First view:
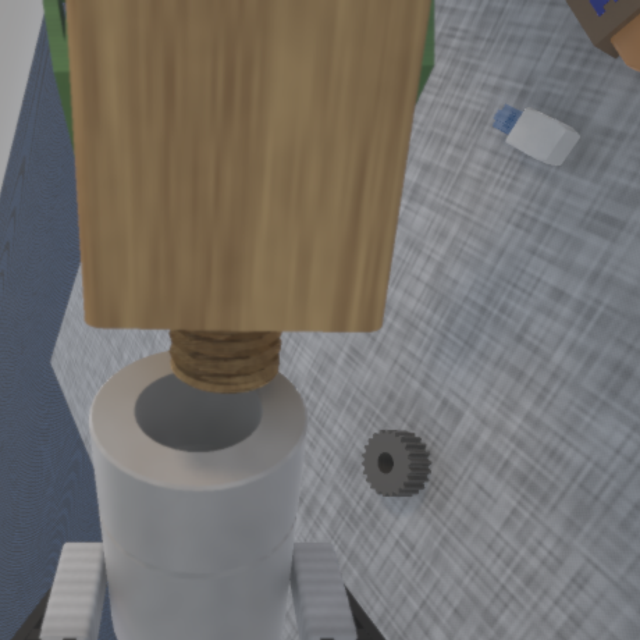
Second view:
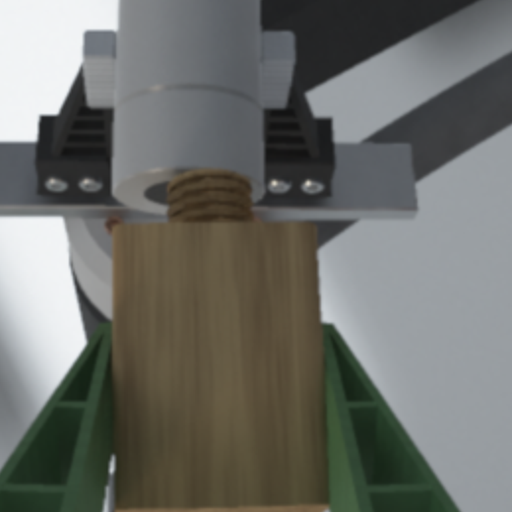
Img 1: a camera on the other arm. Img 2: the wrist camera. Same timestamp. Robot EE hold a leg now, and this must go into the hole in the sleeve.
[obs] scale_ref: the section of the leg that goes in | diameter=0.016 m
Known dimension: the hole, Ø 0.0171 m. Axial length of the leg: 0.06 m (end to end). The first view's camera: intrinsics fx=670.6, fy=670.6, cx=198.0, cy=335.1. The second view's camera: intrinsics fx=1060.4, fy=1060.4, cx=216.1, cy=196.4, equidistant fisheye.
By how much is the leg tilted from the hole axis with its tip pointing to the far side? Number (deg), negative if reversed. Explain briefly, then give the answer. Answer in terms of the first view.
If it were straight, the leg would be seen about 54° from end-on
It's seen about 60° from end-on
Its tail end leans 60 - 54 = 6° to the far side, so its tip points to the near side
Final answer: -6
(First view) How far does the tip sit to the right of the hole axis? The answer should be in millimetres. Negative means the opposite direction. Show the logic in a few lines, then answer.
Tip at [224, 366], hole at [198, 407]
Gap along the axis ≈ 0.9 mm
Pushed straight in, it lands at [224, 371]
Its miss has a component of 25.3 px right
Scale that way ≈ 7.24 px/mm
Offset = 25.3 / 7.24 = 3.5 mm
Final answer: 3.5
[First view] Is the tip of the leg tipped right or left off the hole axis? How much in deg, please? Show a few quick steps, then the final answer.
Tip at [224, 366]
30 mm back along its center line: [233, 153]
If it were straight, that would be at [229, 160]
The difference has a component of 3.7 px right
At about 8.35 px/mm, that's 3.7 / 8.35 = 0.4 mm
Its tail end leans asin(0.4 / 30) = 1° that way, so its tip points left
Final answer: 1° left
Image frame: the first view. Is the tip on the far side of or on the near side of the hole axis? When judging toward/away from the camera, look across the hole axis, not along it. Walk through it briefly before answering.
The first view: tip at [224, 366], hole at [198, 407]
The second view: tip at [209, 185], hole at [188, 194]
Let g be the gap along the axis, d the offset away from the first view's camera, and s the offset to the right in the first view
s ≈ 3.5 mm
In the first view it looks 5.9 mm out along the axis: 0.77 g + 0.64 d - 0.02 s = 5.9
In the second view it looks -1.6 mm out along the axis: 0.95 g - 0.31 d + 0.01 s = -1.6
Solving: g = 0.9 mm, d = 8.2 mm
Final answer: Far side
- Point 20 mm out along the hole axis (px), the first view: [198, 274]
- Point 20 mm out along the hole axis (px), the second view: [188, 297]
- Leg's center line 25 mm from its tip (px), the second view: [213, 316]
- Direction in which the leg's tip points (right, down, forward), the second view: [-0.03, -0.91, 0.40]
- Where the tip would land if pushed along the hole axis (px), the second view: [209, 180]
